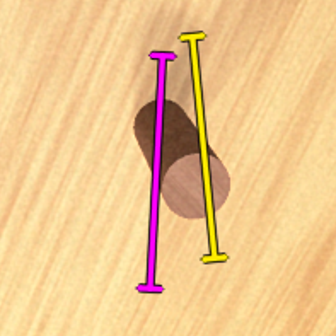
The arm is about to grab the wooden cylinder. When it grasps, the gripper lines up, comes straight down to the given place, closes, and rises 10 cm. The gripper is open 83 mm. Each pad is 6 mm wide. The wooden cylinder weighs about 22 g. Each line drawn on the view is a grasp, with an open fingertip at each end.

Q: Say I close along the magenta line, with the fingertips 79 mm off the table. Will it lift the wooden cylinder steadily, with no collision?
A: No.
